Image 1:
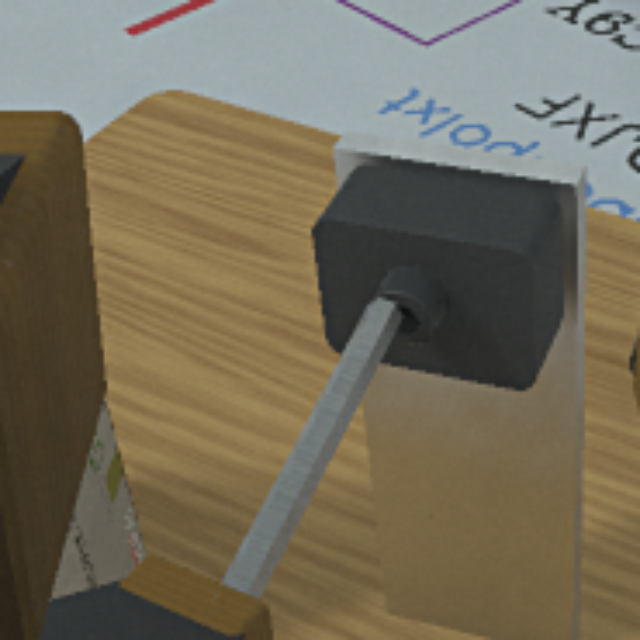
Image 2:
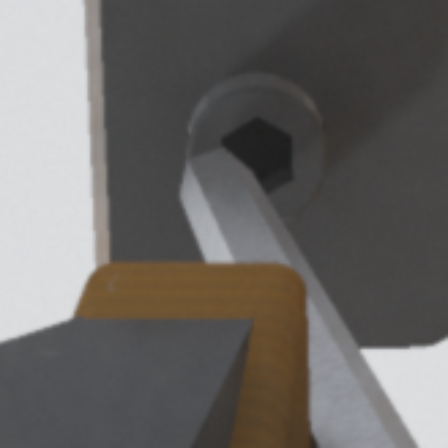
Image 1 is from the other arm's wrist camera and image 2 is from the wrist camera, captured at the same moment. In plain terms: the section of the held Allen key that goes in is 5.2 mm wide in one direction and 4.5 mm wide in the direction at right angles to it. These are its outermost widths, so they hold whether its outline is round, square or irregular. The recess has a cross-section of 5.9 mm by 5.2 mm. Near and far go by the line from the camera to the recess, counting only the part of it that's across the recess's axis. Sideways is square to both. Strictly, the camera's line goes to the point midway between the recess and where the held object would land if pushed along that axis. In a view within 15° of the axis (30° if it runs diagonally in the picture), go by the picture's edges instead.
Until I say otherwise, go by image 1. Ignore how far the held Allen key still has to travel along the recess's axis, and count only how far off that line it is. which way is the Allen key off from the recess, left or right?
left

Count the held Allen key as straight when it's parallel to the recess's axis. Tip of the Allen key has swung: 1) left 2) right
1

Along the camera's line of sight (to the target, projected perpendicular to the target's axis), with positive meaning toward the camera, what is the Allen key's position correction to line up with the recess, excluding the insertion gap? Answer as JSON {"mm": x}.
{"mm": -2.1}

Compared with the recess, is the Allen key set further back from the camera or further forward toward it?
Further forward

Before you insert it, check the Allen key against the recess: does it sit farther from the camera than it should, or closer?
Closer

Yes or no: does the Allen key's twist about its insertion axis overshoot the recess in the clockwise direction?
Yes

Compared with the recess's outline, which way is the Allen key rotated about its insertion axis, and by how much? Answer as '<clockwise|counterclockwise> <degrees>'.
clockwise 13

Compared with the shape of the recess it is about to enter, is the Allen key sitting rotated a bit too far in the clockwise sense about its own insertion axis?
Yes

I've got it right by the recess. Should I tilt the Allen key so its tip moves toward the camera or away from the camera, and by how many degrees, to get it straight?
Tip away from the camera, 5°

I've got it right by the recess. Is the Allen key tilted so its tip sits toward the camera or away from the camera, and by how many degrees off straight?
Tip toward the camera, 5°
